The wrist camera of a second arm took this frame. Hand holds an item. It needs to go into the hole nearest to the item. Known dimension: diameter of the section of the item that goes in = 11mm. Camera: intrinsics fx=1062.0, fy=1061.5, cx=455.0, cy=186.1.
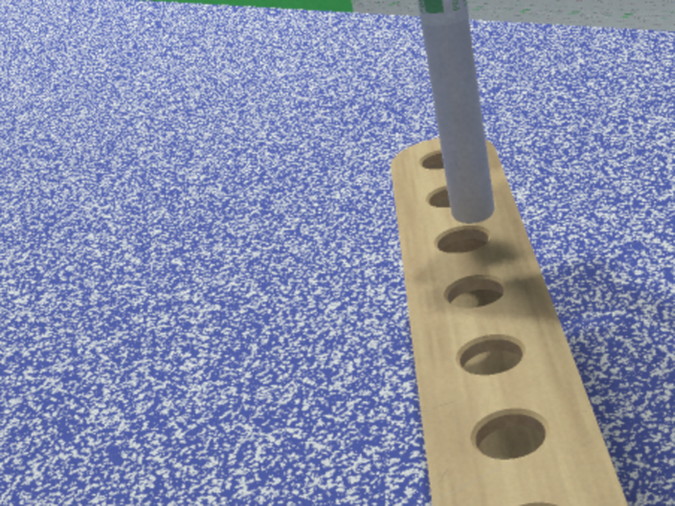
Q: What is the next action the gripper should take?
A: Tilt the item's tail end 2 degrees away from the camera, pivoting on its tip. Shift the item 0.0038 m left and 0.0012 m away from the camera. Then guide it straight in.
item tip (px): [473, 213]
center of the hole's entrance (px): [462, 238]
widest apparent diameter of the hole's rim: 52 px
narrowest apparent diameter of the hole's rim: 24 px
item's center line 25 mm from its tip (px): [460, 122]
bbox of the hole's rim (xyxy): [436, 226, 488, 251]
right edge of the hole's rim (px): [488, 234]
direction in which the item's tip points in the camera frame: [0.14, 0.88, 0.45]
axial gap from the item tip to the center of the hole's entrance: 0.0071 m
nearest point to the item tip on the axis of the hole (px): [458, 214]
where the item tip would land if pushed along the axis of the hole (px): [477, 238]
